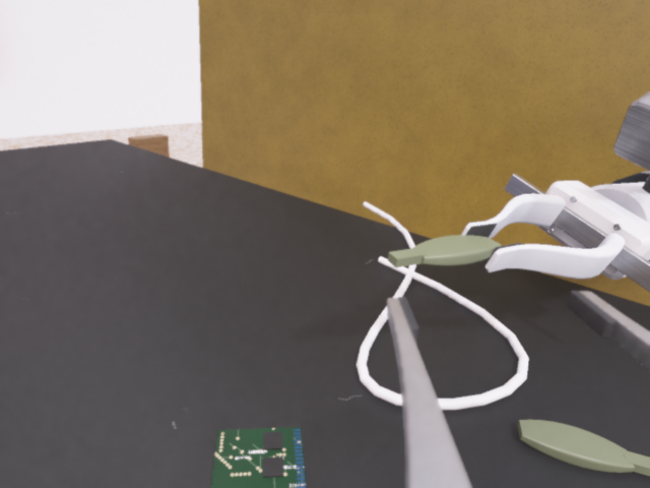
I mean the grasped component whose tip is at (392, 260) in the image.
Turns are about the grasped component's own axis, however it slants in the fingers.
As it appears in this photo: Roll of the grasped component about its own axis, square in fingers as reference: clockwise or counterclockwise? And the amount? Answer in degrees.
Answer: Counterclockwise, 15°

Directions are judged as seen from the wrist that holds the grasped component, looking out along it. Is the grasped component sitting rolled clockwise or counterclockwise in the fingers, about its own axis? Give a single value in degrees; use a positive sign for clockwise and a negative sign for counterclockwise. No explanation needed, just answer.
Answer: 15

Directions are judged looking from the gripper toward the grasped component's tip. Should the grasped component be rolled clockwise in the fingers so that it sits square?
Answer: No
